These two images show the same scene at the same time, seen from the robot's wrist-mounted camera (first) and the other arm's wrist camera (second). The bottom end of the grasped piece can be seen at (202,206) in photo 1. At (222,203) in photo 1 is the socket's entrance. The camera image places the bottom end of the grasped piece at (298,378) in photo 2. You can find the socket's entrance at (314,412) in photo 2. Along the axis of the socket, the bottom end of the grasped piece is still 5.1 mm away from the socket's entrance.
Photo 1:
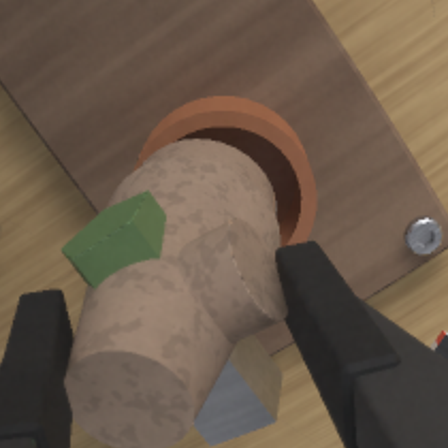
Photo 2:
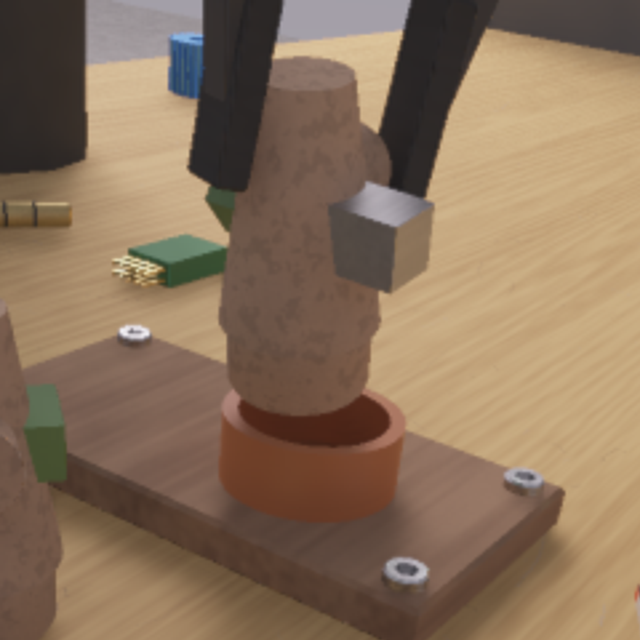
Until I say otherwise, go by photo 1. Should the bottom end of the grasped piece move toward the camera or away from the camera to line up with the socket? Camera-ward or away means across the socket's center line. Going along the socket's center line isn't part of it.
away

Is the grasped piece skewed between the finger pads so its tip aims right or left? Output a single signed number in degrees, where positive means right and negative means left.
16.8

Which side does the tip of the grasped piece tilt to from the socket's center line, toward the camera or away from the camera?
toward

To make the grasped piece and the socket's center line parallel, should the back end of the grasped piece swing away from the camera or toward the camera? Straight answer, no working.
toward

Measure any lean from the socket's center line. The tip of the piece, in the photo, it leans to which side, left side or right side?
right

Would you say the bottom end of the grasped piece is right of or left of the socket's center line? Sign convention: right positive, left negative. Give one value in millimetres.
-2.8
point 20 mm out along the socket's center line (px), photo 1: (220,256)
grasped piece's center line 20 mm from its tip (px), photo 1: (175,279)
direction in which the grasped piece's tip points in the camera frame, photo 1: [0.25, -0.33, 0.91]
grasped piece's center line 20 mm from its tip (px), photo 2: (300,251)
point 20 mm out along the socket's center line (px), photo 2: (329,282)
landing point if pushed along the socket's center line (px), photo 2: (294,409)
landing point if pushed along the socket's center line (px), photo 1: (204,194)
